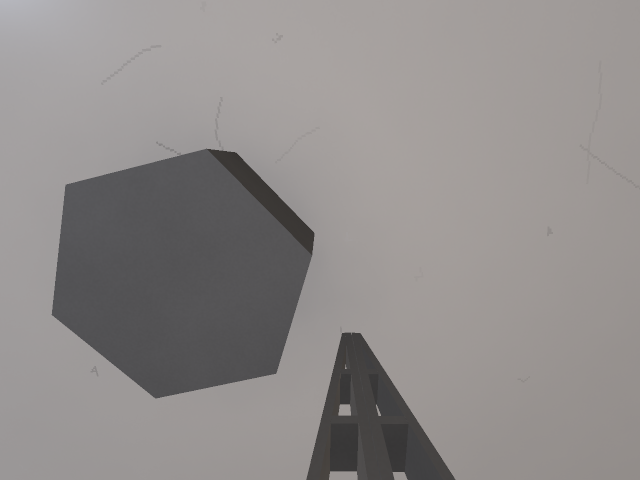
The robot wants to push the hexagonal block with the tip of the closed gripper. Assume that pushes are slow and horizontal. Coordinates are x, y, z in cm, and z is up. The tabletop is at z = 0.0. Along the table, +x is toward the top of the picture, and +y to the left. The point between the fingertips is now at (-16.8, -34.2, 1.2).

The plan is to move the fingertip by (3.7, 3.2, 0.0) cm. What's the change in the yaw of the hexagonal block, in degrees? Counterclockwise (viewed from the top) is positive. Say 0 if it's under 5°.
26

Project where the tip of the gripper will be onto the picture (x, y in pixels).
(252, 237)

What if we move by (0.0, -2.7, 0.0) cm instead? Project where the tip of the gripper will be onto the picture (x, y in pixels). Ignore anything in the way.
(428, 341)

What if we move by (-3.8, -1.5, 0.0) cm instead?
(388, 431)

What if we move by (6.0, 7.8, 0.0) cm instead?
(97, 161)
